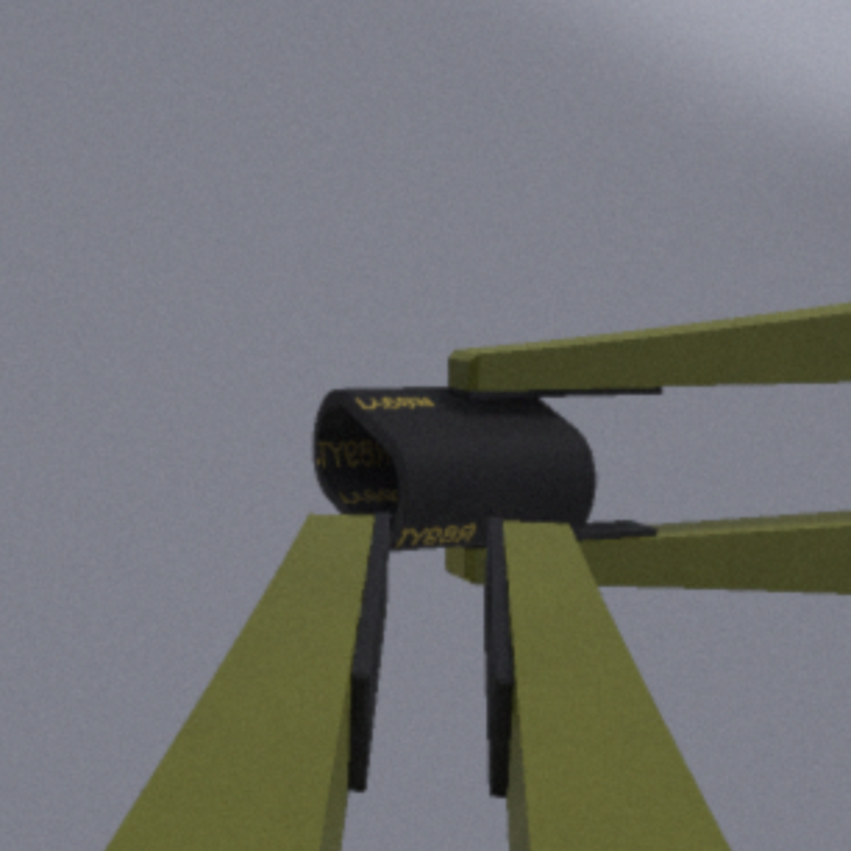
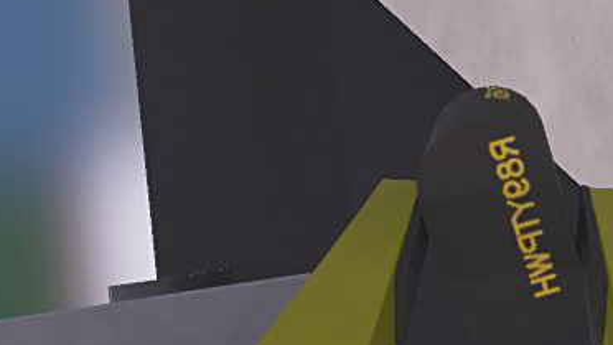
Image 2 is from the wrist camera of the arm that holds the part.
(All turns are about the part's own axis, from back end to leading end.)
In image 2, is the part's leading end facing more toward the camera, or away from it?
away

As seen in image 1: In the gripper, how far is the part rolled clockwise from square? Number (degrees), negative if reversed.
19
